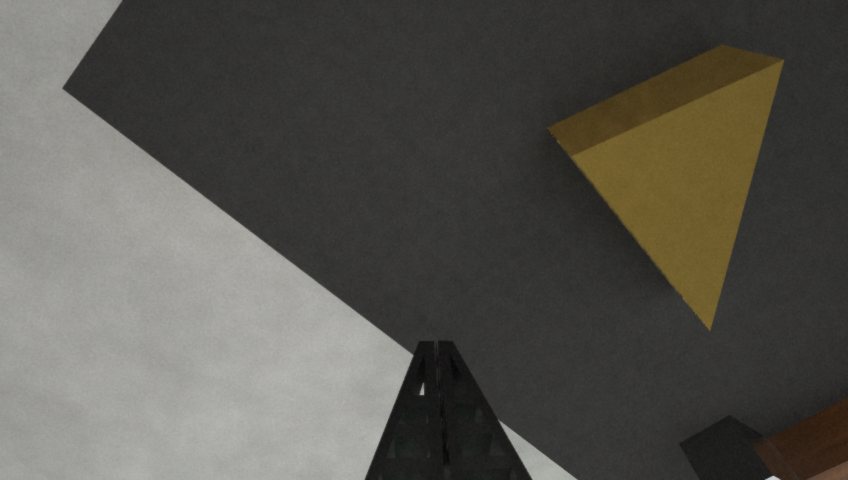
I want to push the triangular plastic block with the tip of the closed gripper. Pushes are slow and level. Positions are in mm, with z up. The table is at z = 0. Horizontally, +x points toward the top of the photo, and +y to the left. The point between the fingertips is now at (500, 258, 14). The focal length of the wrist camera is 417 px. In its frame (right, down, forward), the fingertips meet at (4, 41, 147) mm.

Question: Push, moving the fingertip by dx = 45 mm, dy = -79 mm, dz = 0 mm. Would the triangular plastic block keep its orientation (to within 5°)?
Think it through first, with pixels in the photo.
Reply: The push goes from (435, 355) to (699, 245).
In the photo, it goes mostly right.
The center of mass is at (666, 184). Projected to the push's height, it's at (673, 190).
The push's line passes below the center of mass.
Pushing right, below the center of mass, turns it counterclockwise.
Answer: No.
